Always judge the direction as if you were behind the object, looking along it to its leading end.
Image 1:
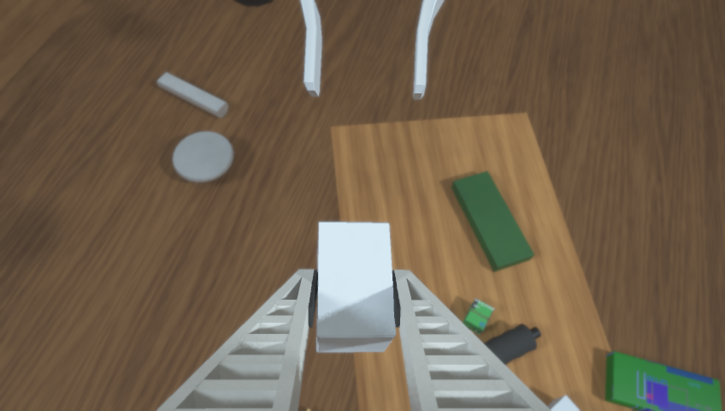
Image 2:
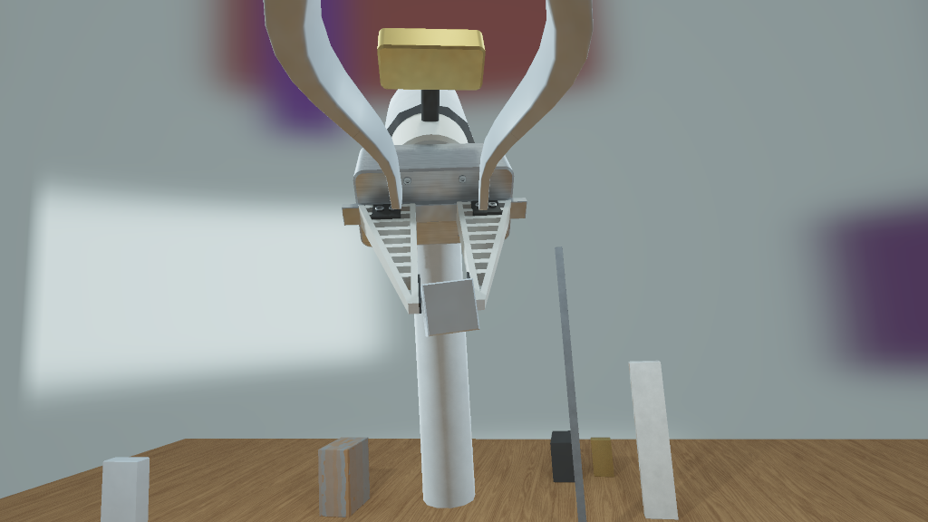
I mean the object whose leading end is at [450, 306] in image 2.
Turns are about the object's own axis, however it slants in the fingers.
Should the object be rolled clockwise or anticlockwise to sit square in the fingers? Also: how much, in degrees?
anticlockwise, 4 degrees
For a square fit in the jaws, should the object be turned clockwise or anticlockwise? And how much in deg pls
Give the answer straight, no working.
anticlockwise, 4 degrees
